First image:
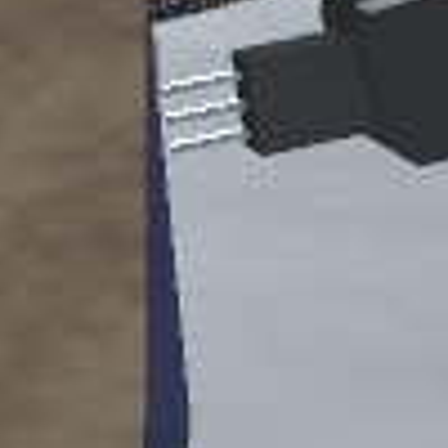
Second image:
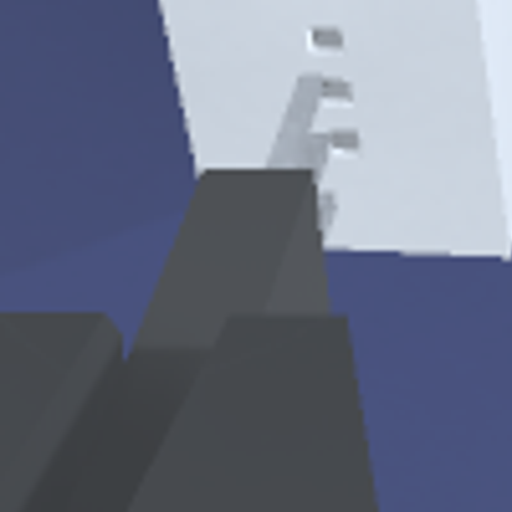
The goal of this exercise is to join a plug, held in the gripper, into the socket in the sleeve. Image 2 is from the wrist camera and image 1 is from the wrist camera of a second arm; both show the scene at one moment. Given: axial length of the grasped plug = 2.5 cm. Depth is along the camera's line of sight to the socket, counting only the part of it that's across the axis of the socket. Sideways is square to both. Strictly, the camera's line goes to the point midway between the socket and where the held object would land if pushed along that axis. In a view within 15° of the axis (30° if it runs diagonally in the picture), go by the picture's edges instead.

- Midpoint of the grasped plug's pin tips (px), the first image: (167,120)
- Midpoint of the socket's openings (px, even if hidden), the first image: (140,119)
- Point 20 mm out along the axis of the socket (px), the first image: (367,113)
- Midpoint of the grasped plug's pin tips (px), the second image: (318,141)
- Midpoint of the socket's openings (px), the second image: (334,93)
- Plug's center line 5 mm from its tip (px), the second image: (287,231)
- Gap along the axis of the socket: 2.3 mm
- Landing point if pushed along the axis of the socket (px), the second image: (335,94)
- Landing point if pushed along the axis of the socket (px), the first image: (140,120)
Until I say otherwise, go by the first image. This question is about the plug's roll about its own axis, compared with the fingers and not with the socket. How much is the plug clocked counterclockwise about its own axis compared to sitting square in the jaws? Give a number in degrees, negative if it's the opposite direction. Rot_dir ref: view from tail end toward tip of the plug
0
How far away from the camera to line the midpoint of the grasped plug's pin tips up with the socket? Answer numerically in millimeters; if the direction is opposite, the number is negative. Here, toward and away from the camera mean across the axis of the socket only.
-0.1
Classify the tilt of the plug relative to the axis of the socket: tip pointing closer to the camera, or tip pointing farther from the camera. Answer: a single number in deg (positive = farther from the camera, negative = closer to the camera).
-1
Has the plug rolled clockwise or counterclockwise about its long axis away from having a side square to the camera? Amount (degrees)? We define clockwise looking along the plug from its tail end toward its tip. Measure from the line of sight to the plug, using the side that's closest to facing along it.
Can't tell exactly from this view: probably between 1° clockwise and 30° counterclockwise. I'd look again from closer, or from another side.
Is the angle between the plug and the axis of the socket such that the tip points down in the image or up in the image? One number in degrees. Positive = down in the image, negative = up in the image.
+10
